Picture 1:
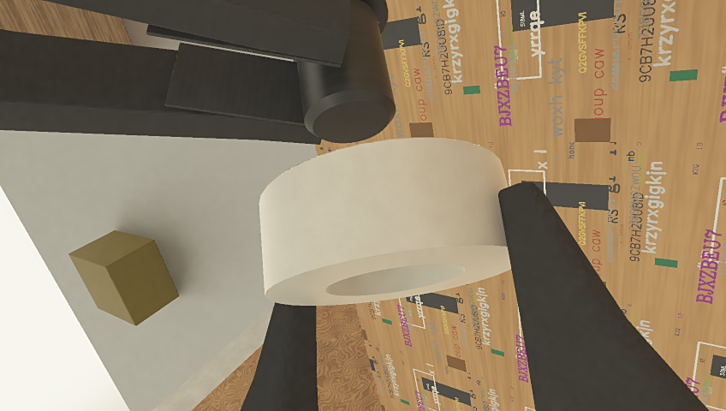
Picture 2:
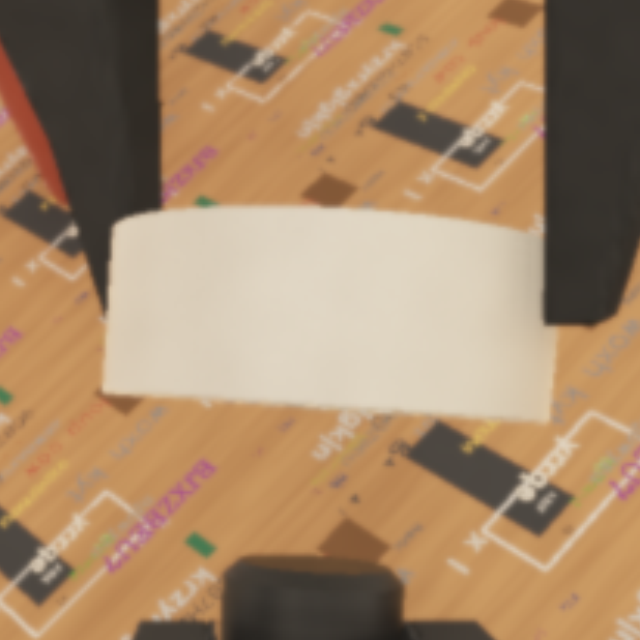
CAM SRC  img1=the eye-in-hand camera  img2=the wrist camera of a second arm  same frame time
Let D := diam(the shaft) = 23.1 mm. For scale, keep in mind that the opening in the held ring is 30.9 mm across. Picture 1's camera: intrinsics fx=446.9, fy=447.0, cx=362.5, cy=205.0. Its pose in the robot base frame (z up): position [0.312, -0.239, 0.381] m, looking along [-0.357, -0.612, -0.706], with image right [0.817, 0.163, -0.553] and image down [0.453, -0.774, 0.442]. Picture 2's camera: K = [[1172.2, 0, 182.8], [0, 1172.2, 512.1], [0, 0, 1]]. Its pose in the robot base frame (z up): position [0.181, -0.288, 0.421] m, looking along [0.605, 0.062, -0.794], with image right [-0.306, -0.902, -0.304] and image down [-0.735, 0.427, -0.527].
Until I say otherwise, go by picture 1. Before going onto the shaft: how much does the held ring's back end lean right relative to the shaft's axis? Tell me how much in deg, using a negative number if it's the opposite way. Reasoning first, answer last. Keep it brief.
Leading end at [381, 195]
20 mm back along its center line: [394, 279]
If it were straight, that would be at [396, 279]
The difference has a component of 1.6 px left
At about 4.53 px/mm, that's 1.6 / 4.53 = 0.4 mm
Its back end leans asin(0.4 / 20) = 1° that way, so its leading end points right
Answer: -1

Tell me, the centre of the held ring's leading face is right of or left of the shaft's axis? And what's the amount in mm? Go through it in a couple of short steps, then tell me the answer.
Leading end at [381, 195], shaft at [351, 124]
Gap along the axis ≈ 19.6 mm
Pushed straight on, it lands at [368, 124]
Its miss has a component of 16.4 px right
Scale that way ≈ 4.0 px/mm
Offset = 16.4 / 4.0 = 4.1 mm
Answer: right, 4.1 mm

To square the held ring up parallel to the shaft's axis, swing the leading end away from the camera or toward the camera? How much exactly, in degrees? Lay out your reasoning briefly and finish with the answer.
If it were straight, the held ring would be seen about 69° from end-on
It's seen about 69° from end-on
Its back end leans 69 - 69 = 0°
Answer: 0°

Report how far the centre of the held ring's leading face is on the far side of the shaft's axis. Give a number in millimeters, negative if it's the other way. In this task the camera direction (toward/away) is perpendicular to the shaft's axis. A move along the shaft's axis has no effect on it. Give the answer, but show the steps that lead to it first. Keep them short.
Picture 1: leading end at [381, 195], shaft at [351, 124]
Picture 2: leading end at [321, 408], shaft at [314, 563]
Let g be the gap along the axis, d the offset away from picture 1's camera, and s the offset to the right in picture 1
s ≈ 4.1 mm
In picture 1 it looks 17.6 mm out along the axis: 0.86 g + 0.51 d - 0.01 s = 17.6
In picture 2 it looks -0.4 mm across the axis (right is positive): 0.9 d - 0.43 s = -0.4
Solving: g = 19.6 mm, d = 1.5 mm
Answer: 1.5
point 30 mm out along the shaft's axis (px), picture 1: [370, 238]
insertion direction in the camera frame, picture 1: [-0.15, -0.93, 0.35]
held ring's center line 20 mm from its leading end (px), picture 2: [333, 250]
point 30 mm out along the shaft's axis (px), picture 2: [329, 324]
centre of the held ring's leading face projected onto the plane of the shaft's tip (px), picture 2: [311, 559]
